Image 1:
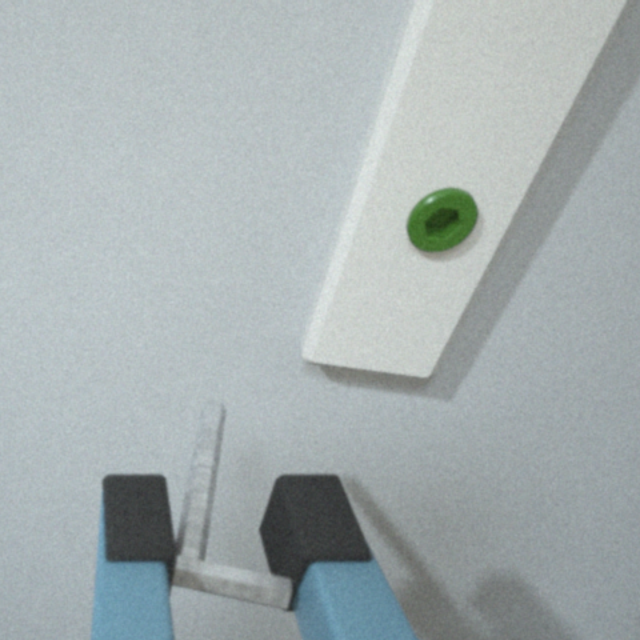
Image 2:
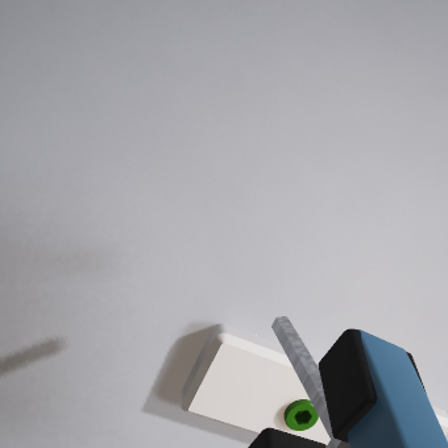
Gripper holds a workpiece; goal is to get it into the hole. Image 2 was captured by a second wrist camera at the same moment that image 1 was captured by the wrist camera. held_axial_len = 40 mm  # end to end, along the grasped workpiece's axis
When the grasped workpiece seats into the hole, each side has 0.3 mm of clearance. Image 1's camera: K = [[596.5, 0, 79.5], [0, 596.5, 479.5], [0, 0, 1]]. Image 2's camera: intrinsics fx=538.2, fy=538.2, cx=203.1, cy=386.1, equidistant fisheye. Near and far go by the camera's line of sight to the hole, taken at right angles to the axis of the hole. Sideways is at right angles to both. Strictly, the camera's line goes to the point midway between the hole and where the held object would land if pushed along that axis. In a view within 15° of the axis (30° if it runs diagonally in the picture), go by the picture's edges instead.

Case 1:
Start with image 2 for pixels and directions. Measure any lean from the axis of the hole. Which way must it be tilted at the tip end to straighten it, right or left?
right

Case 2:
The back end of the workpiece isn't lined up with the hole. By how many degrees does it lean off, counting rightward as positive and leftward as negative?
+2.7°

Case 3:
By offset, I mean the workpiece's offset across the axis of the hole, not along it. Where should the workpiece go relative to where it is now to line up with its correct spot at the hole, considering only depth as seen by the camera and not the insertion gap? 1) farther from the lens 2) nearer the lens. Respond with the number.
1

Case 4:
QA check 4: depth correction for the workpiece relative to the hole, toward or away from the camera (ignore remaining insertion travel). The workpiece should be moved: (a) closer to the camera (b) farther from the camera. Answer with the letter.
b

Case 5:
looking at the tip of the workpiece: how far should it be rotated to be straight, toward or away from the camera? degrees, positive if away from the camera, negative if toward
+1.6°

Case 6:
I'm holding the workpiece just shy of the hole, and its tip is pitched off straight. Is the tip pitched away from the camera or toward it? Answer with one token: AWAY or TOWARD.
TOWARD

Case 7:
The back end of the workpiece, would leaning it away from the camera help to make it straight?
No
